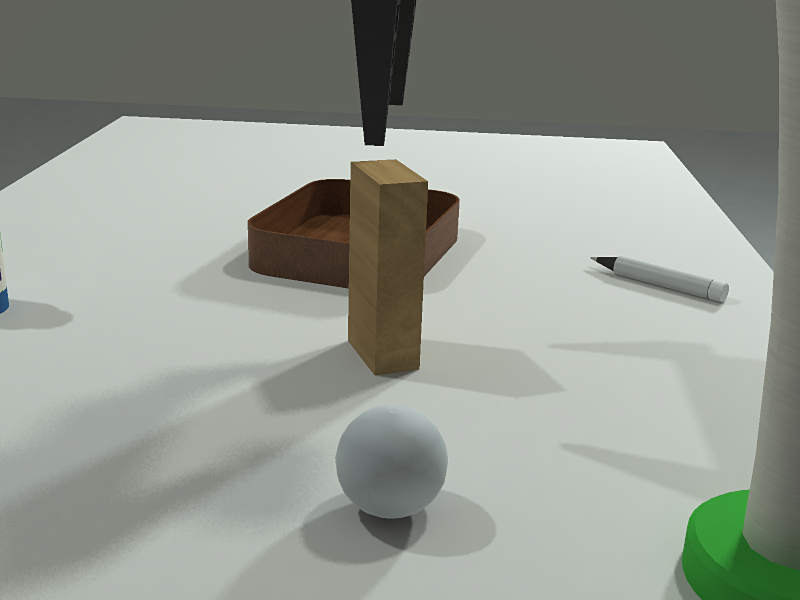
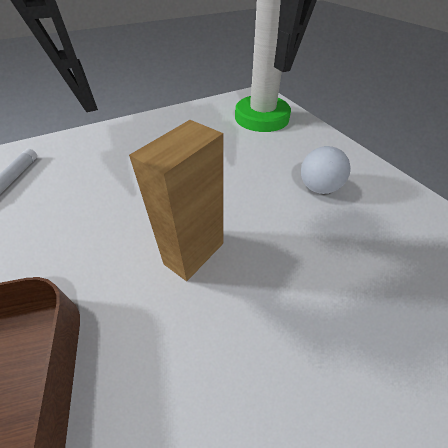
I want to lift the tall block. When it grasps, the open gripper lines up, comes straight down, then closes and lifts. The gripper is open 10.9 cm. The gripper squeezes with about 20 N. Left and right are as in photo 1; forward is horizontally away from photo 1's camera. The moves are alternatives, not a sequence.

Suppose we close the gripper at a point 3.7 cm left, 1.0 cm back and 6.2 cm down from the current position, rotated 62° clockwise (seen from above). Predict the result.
A finger hits the tall block on the way in.

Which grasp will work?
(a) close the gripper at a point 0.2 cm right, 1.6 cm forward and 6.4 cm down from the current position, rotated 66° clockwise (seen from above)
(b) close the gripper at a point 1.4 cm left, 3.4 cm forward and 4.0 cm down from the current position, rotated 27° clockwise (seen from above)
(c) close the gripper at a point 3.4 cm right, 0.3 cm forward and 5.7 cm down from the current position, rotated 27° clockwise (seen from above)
(a)

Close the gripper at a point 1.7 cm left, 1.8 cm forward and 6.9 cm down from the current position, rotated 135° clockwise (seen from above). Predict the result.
It slips out as the fingers close.
